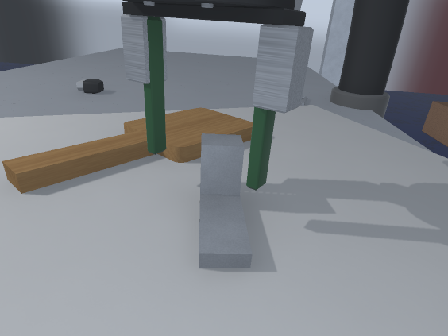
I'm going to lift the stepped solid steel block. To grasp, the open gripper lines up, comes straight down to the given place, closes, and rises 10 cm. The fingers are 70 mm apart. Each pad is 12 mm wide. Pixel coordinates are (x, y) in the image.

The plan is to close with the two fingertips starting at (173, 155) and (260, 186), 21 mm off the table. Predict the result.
It's held firmly, and lifts cleanly.
